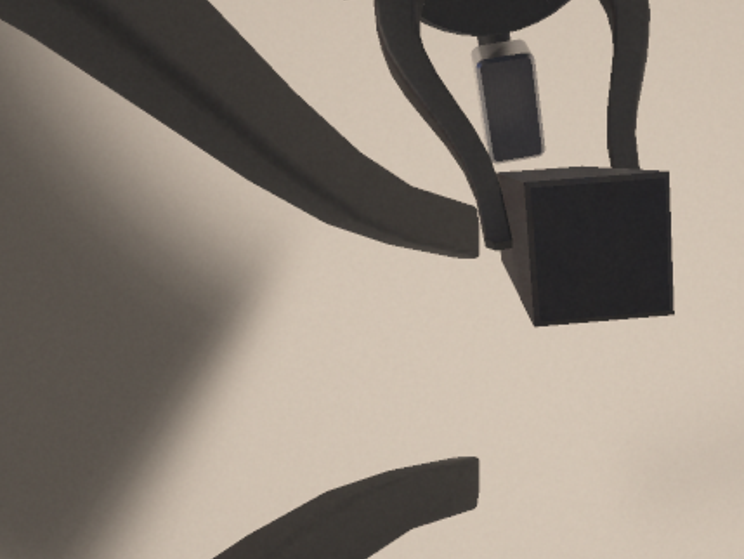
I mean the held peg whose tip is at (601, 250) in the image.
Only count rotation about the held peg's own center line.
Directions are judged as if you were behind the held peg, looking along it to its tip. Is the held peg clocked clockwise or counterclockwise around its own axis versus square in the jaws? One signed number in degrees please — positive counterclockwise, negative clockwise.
5
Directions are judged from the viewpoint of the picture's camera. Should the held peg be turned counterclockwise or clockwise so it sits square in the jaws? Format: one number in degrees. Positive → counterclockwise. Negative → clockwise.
5
